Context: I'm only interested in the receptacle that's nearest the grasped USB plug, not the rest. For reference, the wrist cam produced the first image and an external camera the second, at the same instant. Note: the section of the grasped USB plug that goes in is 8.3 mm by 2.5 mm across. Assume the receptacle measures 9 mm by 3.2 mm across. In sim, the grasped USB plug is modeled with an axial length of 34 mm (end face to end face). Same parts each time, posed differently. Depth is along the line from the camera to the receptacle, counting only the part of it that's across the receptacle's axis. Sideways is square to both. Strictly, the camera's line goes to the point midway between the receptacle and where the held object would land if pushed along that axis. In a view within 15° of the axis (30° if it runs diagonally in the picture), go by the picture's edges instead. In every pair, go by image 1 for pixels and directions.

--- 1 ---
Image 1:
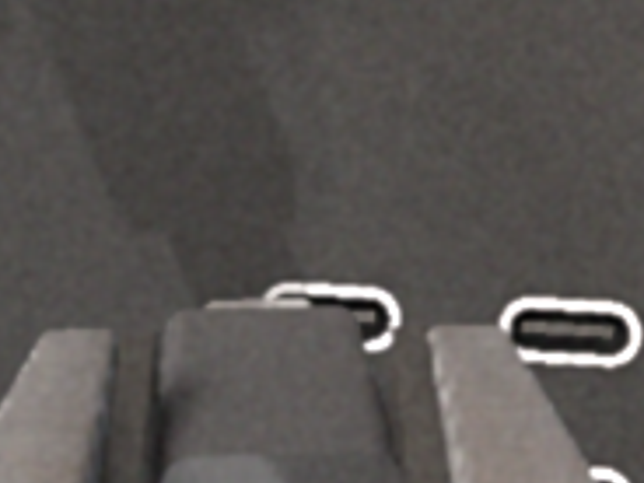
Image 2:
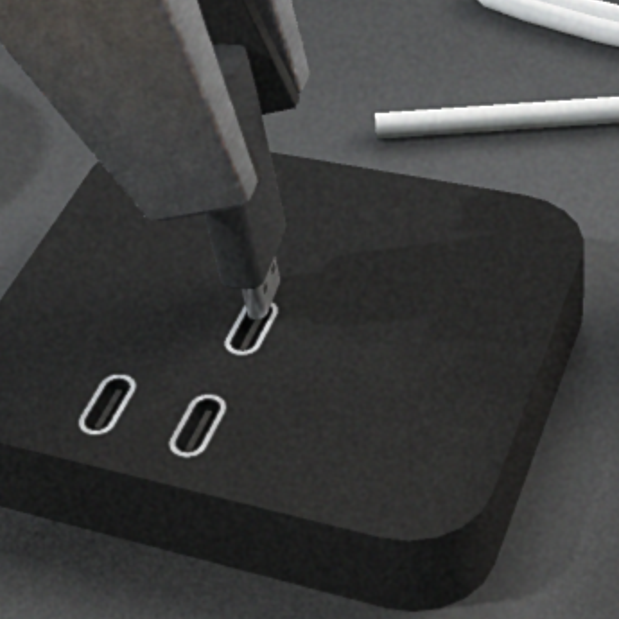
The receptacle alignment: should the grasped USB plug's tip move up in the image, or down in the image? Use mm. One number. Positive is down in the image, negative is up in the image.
+0.2
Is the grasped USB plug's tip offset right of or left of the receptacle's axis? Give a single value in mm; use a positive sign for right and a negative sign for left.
-5.1
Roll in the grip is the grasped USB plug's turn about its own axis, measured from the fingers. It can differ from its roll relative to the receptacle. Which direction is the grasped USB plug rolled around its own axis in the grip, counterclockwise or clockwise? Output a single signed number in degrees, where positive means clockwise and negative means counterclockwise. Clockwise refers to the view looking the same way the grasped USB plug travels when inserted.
0

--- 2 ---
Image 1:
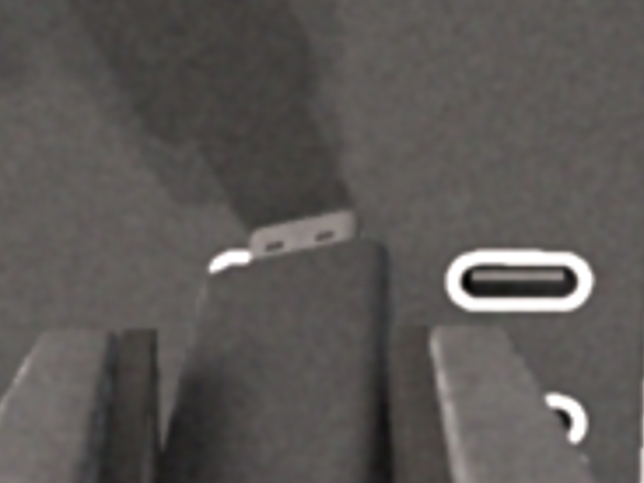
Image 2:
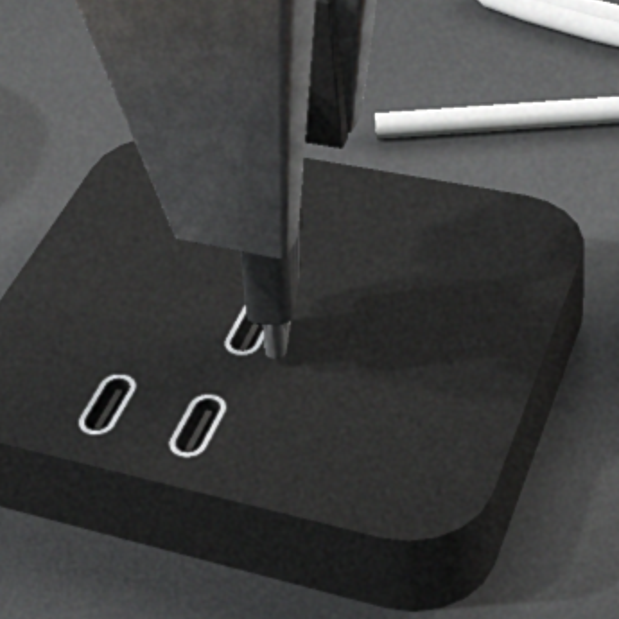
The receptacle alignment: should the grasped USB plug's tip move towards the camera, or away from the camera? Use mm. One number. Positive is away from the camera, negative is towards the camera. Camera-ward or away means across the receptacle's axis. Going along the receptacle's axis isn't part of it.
+4.5
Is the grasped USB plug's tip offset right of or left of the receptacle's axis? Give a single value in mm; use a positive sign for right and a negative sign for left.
+2.0
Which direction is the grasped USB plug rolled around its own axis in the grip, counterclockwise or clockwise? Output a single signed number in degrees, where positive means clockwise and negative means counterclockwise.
-15

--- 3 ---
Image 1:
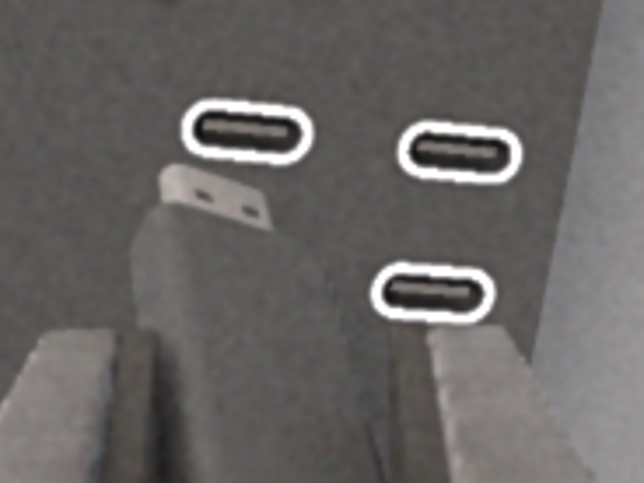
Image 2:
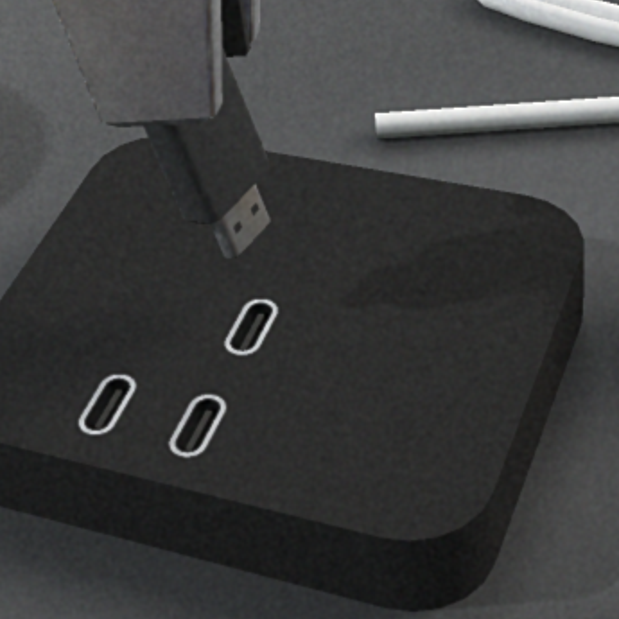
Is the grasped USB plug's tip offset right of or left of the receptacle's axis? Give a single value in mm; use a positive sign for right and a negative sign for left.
-4.3
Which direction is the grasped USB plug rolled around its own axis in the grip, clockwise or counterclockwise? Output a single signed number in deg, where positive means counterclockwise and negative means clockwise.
-28
